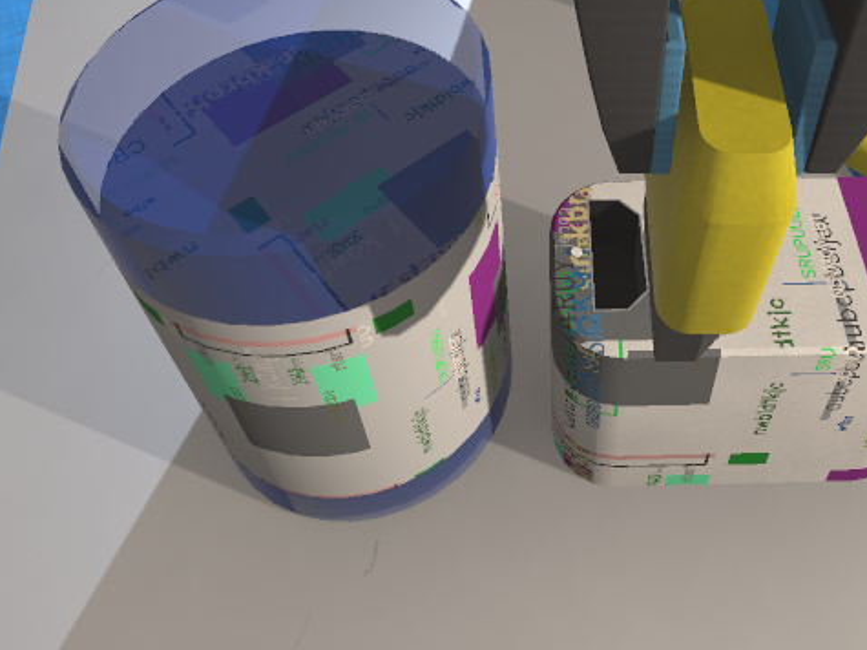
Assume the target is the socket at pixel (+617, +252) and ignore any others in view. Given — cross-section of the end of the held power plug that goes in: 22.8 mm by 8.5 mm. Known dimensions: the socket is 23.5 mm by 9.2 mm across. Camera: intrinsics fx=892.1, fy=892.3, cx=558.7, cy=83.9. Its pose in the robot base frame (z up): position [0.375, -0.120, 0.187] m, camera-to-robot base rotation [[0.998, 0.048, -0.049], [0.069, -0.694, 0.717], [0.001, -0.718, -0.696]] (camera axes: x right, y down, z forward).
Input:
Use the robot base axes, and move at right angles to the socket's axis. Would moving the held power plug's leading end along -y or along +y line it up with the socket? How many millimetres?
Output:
+y, 27 mm
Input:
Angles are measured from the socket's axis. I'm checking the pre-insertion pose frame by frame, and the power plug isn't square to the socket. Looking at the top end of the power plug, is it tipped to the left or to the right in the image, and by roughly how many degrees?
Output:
To the right, about 2°
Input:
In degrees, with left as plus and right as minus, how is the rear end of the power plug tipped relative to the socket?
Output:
-2°
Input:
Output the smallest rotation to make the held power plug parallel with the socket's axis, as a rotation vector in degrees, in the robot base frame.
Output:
[-4, -2, 0]
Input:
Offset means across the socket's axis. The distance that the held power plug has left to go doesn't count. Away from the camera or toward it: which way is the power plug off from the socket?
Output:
toward
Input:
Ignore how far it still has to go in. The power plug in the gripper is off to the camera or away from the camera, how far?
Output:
To the camera, 26 mm.
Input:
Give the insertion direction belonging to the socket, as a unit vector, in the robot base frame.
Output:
[0.00, 0.00, -1.00]
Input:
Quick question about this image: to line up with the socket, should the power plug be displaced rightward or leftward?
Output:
It should be displaced leftward.
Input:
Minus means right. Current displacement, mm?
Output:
-10 mm
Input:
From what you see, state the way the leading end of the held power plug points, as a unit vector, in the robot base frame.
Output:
[-0.03, 0.07, -1.00]
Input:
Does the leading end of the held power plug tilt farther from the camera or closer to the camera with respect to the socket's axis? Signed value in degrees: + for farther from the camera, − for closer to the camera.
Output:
4
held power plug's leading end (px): (680, 280)
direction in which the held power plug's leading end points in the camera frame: [-0.02, 0.67, 0.74]
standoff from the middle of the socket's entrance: 33 mm
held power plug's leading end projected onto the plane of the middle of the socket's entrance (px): (660, 397)
